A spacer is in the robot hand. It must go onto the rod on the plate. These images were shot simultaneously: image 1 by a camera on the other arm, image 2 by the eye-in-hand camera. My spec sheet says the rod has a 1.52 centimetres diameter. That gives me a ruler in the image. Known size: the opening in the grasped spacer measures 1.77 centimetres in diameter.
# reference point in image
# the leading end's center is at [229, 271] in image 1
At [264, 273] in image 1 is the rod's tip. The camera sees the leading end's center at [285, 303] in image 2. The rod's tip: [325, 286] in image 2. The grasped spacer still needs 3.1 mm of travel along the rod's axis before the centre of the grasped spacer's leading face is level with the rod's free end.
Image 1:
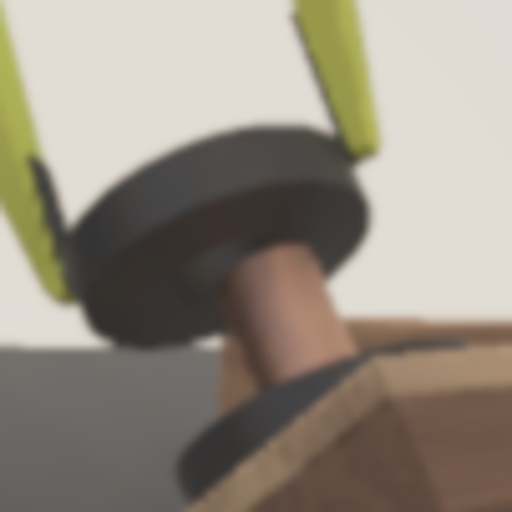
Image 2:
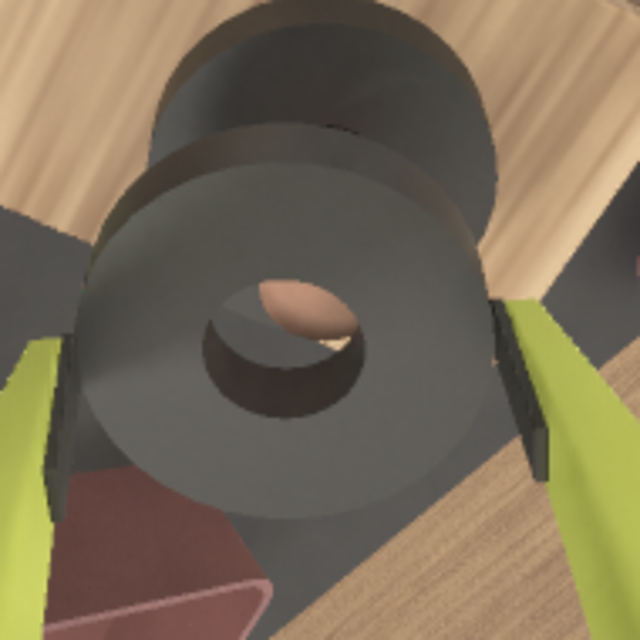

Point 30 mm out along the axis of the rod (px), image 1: [192, 107]
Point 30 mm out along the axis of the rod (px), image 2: [332, 450]
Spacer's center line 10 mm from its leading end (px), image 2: [283, 350]
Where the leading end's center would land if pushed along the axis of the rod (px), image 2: [285, 288]
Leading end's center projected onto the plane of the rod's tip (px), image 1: [236, 288]

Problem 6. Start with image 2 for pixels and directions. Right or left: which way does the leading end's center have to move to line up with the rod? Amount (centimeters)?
Right, 0.47 cm

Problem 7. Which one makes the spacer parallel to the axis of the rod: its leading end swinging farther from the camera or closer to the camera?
Closer

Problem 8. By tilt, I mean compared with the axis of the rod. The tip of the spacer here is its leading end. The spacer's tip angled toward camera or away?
away
